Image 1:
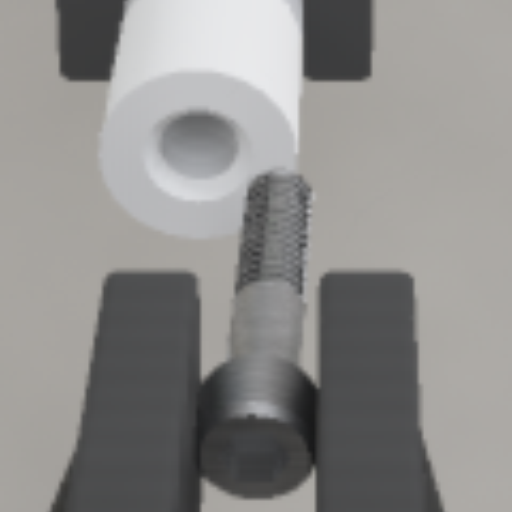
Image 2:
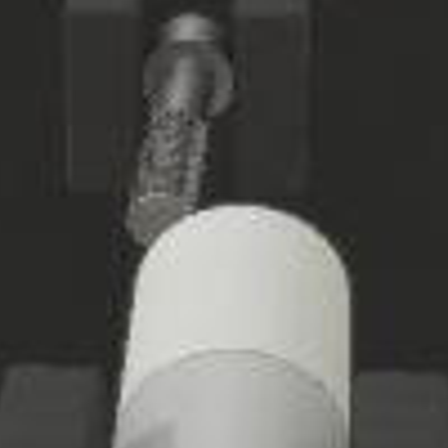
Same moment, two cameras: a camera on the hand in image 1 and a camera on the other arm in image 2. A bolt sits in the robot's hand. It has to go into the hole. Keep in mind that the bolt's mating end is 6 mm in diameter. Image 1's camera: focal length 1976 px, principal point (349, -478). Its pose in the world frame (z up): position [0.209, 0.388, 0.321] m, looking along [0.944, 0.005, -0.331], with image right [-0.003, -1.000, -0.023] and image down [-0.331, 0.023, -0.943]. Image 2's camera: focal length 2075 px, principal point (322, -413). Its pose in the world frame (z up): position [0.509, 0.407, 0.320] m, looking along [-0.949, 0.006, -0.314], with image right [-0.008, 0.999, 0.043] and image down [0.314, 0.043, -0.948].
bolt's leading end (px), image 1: (279, 194)
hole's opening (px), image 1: (198, 155)
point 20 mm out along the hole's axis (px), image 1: (181, 306)
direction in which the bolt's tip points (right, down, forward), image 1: [0.03, -0.34, 0.94]
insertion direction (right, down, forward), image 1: [0.00, -0.31, 0.95]
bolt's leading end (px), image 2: (159, 223)
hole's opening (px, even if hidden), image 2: (242, 295)
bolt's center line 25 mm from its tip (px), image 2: (188, 75)
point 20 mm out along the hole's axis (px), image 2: (252, 157)
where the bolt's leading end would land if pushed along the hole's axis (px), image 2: (152, 279)
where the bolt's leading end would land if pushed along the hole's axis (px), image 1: (282, 141)
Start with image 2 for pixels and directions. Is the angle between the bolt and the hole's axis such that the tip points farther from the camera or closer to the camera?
closer
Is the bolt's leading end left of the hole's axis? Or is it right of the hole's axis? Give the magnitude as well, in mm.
left, 7.8 mm
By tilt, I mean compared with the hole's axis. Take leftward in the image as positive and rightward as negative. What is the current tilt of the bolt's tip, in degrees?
2°
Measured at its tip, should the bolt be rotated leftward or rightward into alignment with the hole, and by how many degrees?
Rightward, 2°
